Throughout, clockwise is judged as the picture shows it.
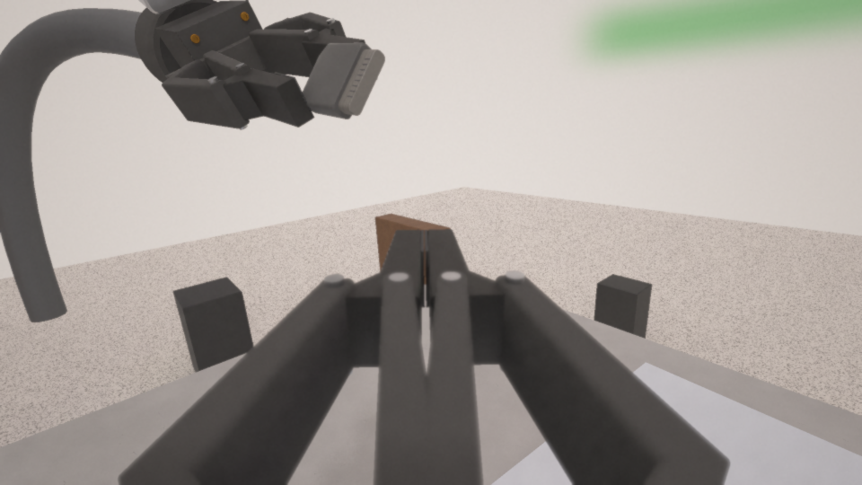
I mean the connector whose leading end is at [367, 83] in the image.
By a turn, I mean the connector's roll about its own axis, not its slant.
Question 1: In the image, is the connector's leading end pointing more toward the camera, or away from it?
toward
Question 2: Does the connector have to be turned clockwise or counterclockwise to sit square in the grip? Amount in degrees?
clockwise, 31.4°
